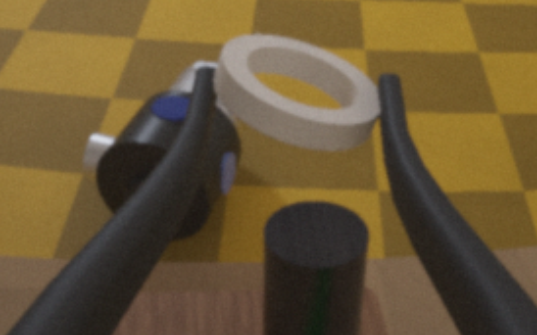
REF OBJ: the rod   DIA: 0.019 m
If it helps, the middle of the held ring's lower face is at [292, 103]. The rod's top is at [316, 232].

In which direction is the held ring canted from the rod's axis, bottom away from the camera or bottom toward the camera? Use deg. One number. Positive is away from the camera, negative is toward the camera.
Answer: -5
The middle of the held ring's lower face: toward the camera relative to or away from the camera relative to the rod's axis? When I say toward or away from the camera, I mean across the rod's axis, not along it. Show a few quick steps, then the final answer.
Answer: Bottom at [292, 103], rod at [316, 232]
Gap along the axis ≈ 25.5 mm
Pushed straight on, it lands at [289, 219]
Its miss has a component of 12.2 px away from the camera
Scale that way ≈ 3.47 px/mm
Offset = 12.2 / 3.47 = 3.5 mm
=> away
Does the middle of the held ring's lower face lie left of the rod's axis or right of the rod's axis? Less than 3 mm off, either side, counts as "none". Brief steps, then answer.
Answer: Bottom at [292, 103], rod at [316, 232]
Gap along the axis ≈ 25.5 mm
Pushed straight on, it lands at [289, 219]
Its miss has a component of 27.7 px left
Scale that way ≈ 5.54 px/mm
Offset = 27.7 / 5.54 = 5.0 mm
=> left
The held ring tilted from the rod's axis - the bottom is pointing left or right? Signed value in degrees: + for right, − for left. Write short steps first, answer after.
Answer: Bottom at [292, 103]
10 mm back along its center line: [312, 53]
If it were straight, that would be at [294, 52]
The difference has a component of 17.6 px right
At about 6.1 px/mm, that's 17.6 / 6.1 = 2.9 mm
Its tail end leans asin(2.9 / 10) = 17° that way, so its bottom points left
=> -17
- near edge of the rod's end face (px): [315, 267]
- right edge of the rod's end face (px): [369, 234]
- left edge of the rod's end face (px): [263, 230]
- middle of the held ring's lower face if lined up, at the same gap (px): [322, 116]
